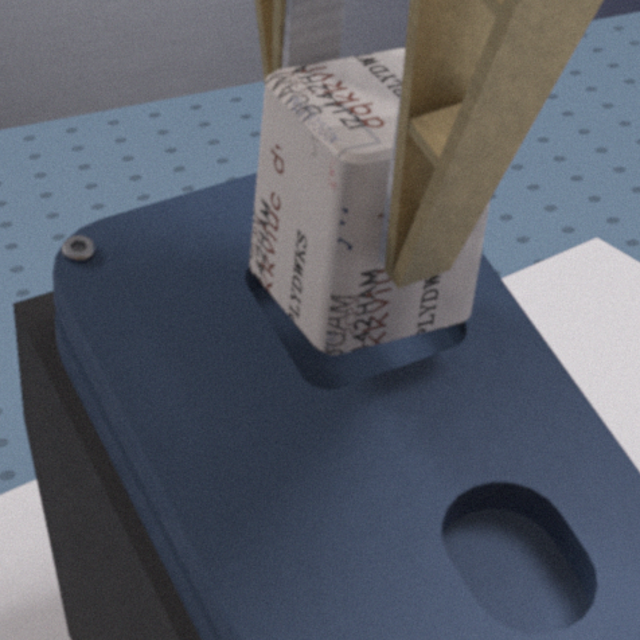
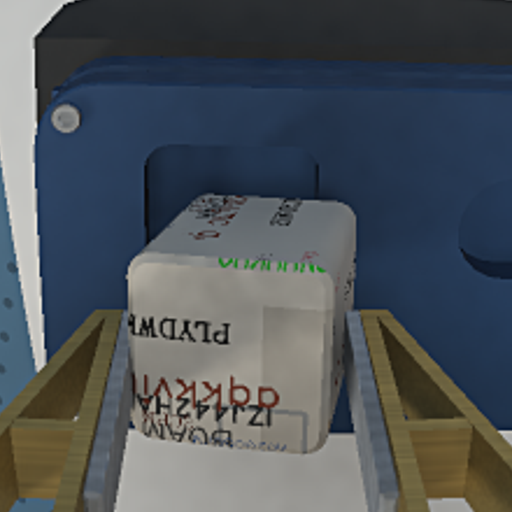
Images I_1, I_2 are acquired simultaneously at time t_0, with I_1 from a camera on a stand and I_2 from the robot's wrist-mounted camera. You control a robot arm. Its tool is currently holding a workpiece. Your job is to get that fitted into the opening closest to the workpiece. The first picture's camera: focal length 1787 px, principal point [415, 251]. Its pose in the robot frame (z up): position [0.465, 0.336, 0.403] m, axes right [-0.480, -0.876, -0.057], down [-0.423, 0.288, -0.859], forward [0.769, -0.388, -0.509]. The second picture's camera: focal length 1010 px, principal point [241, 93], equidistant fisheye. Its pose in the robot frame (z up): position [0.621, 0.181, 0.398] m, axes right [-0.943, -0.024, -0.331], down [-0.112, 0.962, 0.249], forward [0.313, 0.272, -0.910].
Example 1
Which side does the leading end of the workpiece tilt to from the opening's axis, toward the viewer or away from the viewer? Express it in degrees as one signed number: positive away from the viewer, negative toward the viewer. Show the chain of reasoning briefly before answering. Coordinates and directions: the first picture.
If it were straight, the workpiece would be seen about 41° from end-on
It's seen about 55° from end-on
Its rear end leans 55 - 41 = 14° away from the viewer, so its leading end points toward the viewer
Answer: -14
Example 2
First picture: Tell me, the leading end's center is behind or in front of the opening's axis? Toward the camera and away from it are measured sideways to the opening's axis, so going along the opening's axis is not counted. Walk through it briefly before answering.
The first picture: leading end at [358, 293], opening at [355, 302]
The second picture: leading end at [271, 277], opening at [230, 227]
Let g be the gap along the axis, d the offset away from the first picture's camera, and s the offset to the right in the first picture
s ≈ 0.3 mm
In the first picture it looks 1.3 mm out along the axis: 0.65 g + 0.76 d = 1.3
In the second picture it looks 7.3 mm out along the axis: 0.4 g - 0.49 d - 0.78 s = 7.3
Solving: g = 10.2 mm, d = -7.0 mm
Answer: in front
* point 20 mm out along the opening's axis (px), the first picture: [367, 209]
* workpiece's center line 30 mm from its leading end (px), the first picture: [382, 108]
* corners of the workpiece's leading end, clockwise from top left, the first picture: [250, 267], [387, 235], [468, 320], [327, 358]
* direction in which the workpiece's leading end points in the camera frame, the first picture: [-0.12, 0.82, 0.55]
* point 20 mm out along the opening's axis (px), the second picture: [229, 284]
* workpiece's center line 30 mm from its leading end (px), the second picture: [229, 354]
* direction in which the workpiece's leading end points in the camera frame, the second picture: [0.19, -0.14, 0.97]
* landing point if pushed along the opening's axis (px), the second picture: [269, 248]
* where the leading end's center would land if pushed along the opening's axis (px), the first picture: [353, 339]
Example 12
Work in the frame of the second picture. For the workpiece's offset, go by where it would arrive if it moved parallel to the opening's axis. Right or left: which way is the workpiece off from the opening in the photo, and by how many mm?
Right, 6.0 mm
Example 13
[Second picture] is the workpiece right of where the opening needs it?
yes
